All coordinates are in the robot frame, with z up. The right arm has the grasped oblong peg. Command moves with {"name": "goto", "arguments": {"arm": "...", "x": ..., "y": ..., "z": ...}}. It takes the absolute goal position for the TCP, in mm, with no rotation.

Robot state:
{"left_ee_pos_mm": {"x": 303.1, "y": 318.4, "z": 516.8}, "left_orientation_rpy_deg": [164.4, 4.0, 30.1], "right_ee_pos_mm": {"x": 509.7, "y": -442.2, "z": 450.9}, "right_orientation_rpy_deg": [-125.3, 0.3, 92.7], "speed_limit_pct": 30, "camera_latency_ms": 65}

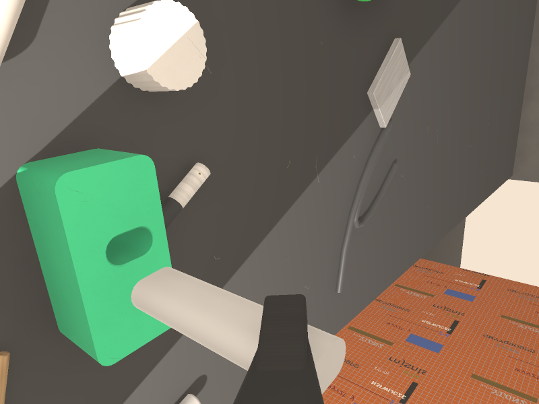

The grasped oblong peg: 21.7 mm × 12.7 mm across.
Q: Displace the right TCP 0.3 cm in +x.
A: {"name": "goto", "arguments": {"arm": "right", "x": 512.7, "y": -442.2, "z": 450.9}}
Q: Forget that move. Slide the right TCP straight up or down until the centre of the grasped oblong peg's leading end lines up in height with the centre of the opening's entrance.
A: {"name": "goto", "arguments": {"arm": "right", "x": 509.7, "y": -442.2, "z": 430.7}}
